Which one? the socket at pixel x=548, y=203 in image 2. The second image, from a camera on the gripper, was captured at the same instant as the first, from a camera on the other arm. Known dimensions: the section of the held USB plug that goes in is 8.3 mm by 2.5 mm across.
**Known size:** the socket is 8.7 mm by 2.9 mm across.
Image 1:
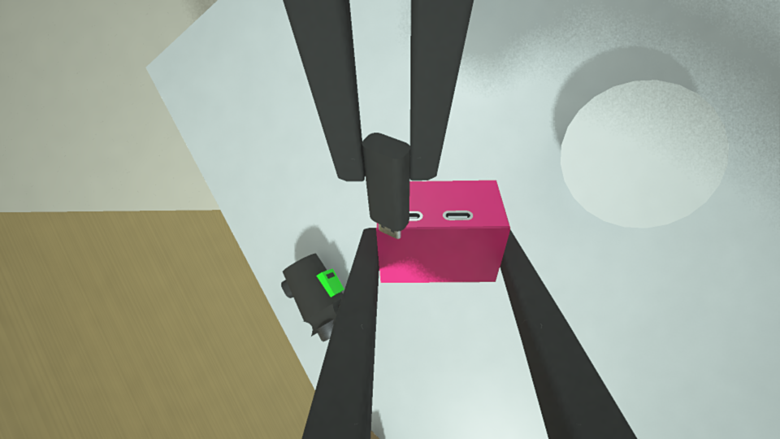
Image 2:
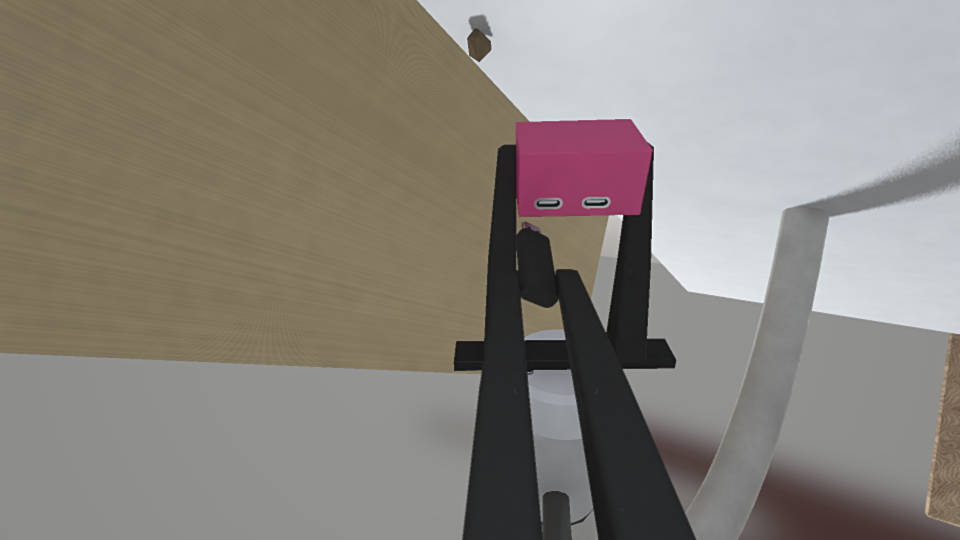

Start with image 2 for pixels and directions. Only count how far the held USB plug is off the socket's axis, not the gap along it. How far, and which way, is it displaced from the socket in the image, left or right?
7.6 mm left

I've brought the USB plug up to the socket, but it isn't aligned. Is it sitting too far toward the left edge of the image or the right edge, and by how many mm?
The left edge, 7.6 mm

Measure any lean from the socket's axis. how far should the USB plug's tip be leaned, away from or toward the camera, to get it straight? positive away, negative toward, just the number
+6°

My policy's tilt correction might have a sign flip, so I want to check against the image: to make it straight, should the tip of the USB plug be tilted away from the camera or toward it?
The tip should be tilted away from the camera.

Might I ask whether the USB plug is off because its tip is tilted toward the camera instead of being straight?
Yes

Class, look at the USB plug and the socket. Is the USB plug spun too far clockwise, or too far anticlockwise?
clockwise

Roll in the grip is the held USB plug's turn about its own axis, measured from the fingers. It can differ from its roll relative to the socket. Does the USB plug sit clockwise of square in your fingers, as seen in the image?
Yes

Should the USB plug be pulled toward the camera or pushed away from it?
pulled
